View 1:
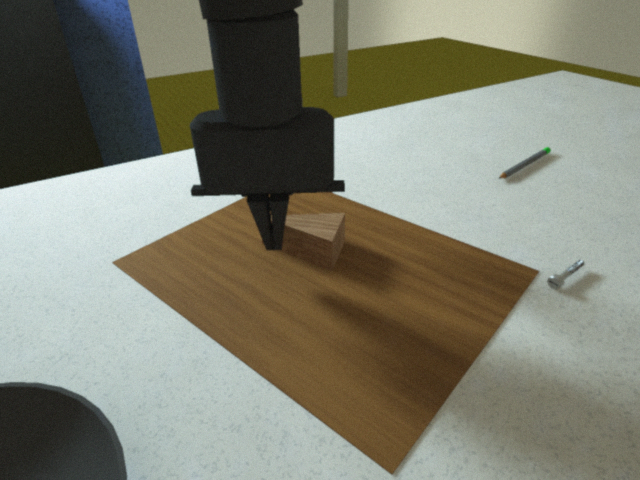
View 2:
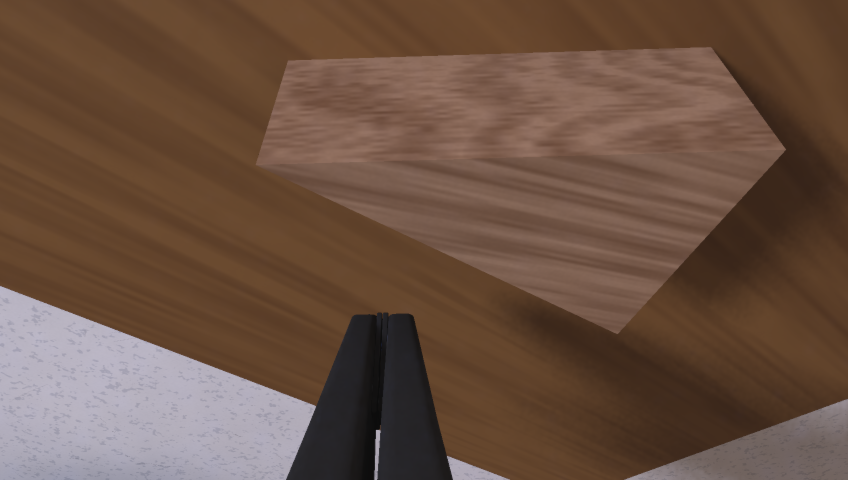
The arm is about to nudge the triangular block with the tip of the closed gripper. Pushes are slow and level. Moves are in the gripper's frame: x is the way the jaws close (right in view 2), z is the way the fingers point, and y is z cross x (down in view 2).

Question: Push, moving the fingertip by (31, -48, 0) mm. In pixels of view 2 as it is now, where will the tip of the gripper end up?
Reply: (558, 133)

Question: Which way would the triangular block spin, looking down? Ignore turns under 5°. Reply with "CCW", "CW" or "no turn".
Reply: CW
